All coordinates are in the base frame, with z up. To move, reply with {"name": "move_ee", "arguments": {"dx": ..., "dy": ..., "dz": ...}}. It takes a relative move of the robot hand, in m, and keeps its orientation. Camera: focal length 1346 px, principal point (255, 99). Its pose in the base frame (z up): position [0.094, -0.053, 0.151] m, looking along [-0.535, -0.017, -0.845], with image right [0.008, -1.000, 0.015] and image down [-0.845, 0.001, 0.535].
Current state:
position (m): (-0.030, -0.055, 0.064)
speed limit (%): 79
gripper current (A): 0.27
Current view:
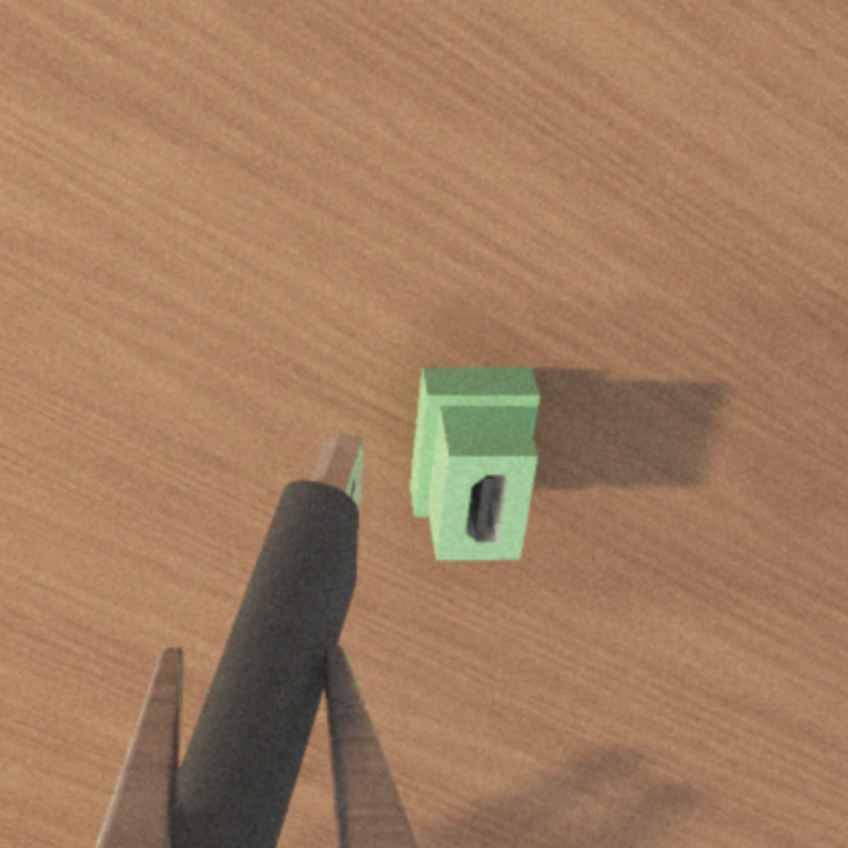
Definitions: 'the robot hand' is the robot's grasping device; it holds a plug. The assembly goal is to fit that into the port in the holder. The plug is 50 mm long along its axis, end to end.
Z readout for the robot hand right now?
0.064 m
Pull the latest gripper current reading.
0.27 A
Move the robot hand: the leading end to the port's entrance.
{"name": "move_ee", "arguments": {"dx": -0.036, "dy": -0.024, "dz": -0.025}}
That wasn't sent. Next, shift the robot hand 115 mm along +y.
{"name": "move_ee", "arguments": {"dx": 0.000, "dy": 0.115, "dz": 0.000}}
